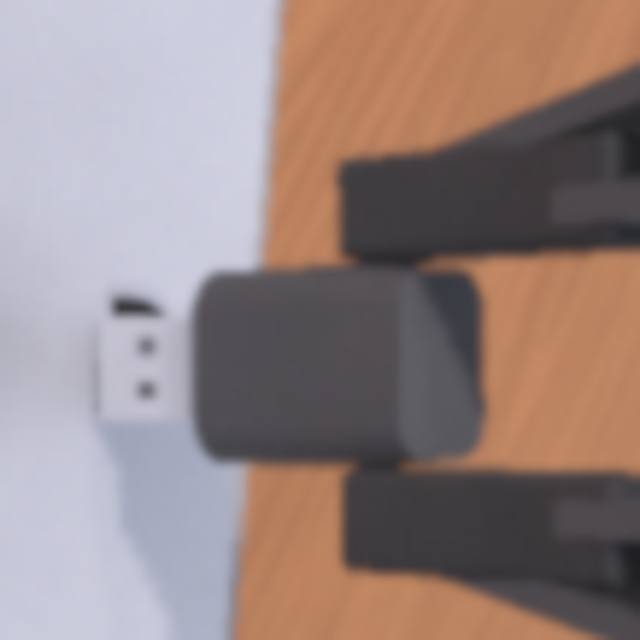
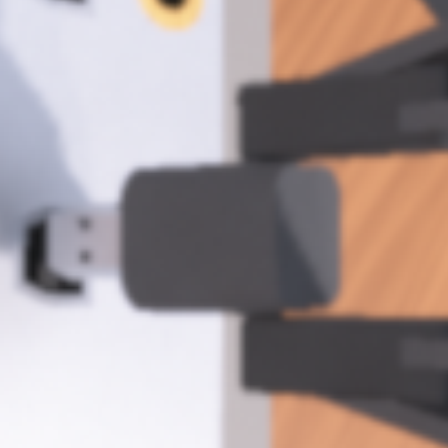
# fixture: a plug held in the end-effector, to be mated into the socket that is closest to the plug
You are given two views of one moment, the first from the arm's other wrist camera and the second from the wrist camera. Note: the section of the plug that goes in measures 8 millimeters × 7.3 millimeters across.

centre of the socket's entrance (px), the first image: [138, 349]
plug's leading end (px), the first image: [130, 369]
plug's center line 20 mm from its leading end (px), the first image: [315, 366]
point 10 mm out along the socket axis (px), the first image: [237, 354]
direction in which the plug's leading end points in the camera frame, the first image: [-0.80, 0.00, 0.61]
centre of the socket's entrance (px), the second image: [53, 256]
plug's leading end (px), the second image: [73, 241]
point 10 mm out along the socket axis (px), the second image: [109, 250]
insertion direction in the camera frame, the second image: [-0.70, 0.06, 0.71]
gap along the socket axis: 0.8 mm
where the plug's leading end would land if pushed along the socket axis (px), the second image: [68, 241]
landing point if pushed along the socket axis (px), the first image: [122, 368]
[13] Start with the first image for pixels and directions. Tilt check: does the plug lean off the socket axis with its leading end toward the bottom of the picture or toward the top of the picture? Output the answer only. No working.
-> down
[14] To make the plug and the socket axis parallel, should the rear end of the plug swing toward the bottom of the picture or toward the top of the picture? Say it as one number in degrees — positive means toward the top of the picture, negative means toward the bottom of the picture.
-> -3
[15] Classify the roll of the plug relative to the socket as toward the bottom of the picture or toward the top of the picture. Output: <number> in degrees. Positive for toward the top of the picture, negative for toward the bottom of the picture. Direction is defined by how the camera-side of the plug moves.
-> -4
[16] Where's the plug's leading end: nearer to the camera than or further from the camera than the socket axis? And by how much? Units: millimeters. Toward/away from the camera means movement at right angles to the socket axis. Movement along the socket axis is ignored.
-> 2.0 mm nearer
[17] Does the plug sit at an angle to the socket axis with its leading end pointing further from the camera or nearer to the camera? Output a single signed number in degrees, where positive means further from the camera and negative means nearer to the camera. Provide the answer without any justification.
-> 8
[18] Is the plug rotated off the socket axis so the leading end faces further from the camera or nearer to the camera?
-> further
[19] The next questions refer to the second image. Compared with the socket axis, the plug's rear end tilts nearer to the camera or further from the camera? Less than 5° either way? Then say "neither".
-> further
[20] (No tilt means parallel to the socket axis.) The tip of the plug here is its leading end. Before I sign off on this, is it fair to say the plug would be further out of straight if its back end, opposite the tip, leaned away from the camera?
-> Yes
